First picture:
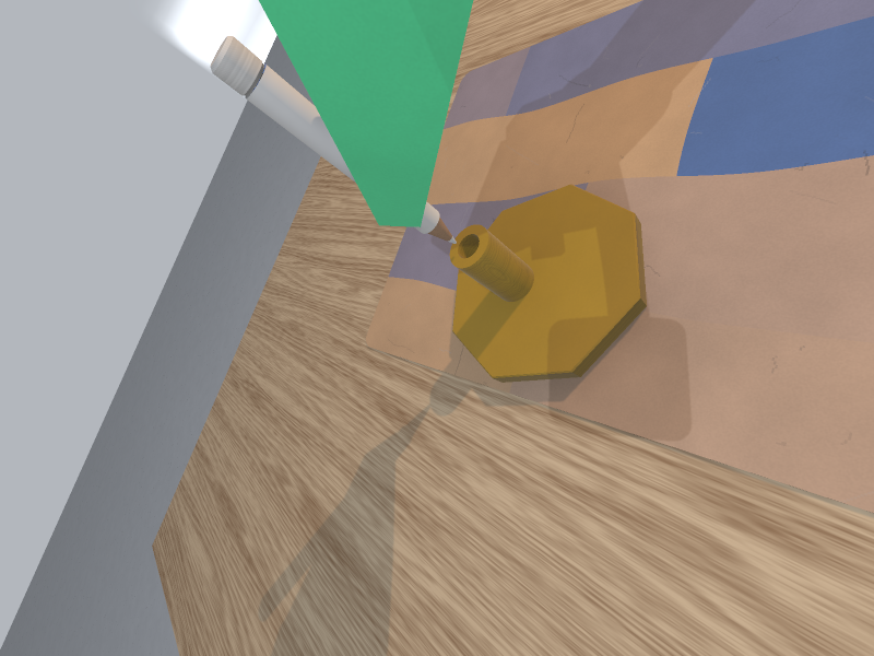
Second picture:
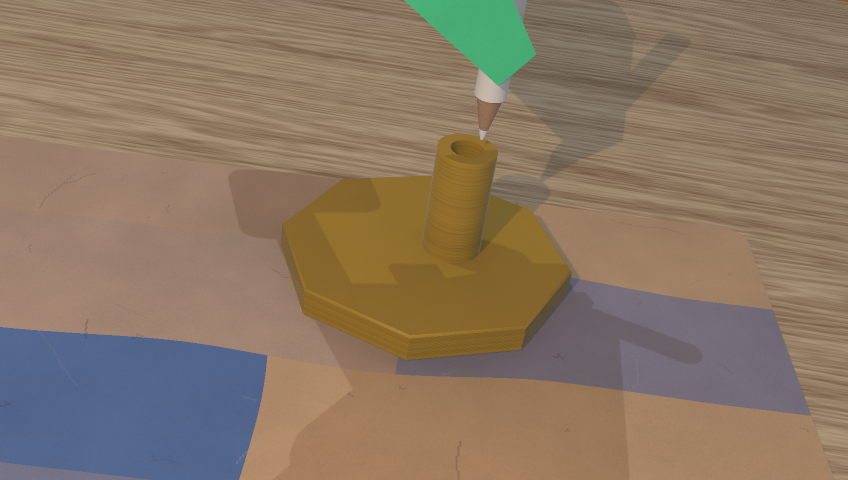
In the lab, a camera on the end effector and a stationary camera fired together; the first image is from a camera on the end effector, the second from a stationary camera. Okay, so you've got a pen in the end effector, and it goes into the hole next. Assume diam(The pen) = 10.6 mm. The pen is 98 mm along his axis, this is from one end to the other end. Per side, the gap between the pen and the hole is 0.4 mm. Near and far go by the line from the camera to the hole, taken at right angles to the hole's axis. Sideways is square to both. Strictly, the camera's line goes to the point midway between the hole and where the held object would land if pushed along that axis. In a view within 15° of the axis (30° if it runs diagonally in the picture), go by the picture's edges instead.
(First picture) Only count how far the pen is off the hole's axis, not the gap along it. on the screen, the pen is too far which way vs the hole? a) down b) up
a
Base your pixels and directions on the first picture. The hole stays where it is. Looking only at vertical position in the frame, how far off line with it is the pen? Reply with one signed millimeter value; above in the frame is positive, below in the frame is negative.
-2 mm
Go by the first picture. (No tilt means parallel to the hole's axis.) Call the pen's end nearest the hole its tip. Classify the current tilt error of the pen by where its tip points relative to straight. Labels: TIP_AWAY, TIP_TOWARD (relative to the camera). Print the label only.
TIP_TOWARD
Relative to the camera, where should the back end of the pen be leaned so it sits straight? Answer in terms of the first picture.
Toward the camera
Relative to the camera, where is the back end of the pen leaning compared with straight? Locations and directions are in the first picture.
Away from the camera
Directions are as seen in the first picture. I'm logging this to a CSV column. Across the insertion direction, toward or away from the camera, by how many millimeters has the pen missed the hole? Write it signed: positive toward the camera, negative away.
-3
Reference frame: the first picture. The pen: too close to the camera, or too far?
Too far
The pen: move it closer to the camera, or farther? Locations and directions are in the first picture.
Closer
